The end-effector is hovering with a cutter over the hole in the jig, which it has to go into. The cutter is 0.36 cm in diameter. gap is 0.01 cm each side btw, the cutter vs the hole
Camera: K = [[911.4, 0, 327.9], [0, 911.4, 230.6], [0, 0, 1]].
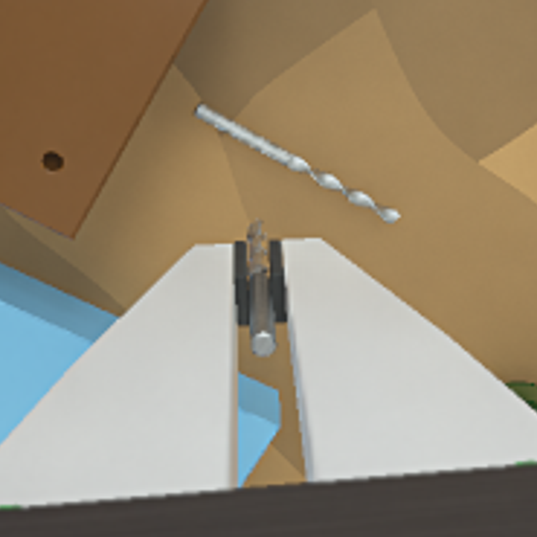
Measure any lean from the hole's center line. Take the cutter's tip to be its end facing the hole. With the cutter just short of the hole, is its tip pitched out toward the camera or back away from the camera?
Back away from the camera

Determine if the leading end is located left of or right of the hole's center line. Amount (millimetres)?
Right, 41 mm

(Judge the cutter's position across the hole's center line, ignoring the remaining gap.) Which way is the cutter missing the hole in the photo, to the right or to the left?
It's missing it to the right.

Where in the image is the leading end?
(256, 225)

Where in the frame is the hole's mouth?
(52, 162)

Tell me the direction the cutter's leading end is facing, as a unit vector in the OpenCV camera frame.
[-0.09, -0.31, 0.95]

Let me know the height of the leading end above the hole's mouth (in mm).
8 mm

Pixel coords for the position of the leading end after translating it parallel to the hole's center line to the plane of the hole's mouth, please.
(255, 210)

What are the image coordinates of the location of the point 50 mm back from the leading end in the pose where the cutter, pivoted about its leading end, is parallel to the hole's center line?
(259, 354)
